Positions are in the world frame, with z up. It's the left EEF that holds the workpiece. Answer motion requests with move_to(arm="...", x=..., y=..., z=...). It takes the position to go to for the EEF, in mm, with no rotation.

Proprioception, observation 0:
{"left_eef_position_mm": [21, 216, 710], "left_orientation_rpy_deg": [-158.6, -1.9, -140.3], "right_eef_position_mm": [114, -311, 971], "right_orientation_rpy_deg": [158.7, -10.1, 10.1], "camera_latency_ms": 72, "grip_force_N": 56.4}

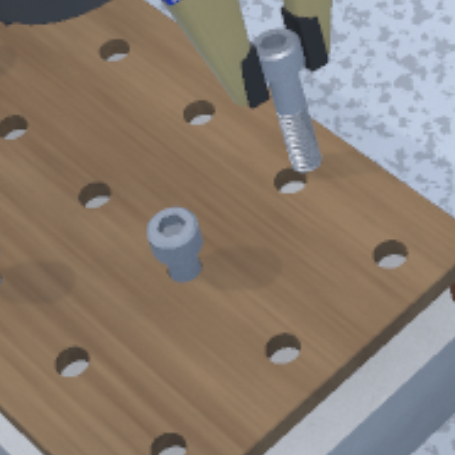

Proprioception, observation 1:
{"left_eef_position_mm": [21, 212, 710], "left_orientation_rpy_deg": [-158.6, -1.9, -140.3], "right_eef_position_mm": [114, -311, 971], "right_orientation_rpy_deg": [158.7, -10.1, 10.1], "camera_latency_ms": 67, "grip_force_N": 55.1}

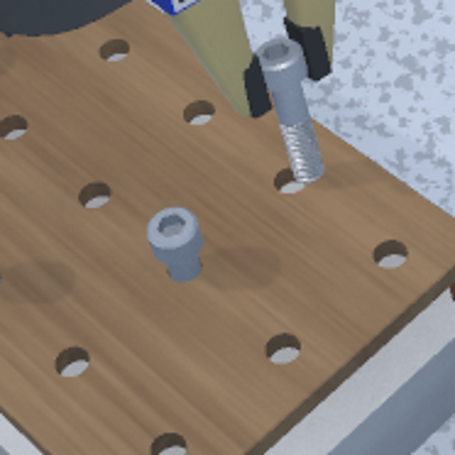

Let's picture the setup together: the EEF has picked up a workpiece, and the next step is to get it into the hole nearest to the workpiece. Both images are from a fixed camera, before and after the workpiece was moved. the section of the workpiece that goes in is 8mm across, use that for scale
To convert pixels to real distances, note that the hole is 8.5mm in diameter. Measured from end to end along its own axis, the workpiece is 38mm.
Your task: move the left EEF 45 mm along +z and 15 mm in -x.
move_to(arm="left", x=6, y=212, z=755)
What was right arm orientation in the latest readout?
[158.7, -10.1, 10.1]
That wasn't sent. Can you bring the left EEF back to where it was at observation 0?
move_to(arm="left", x=21, y=216, z=710)
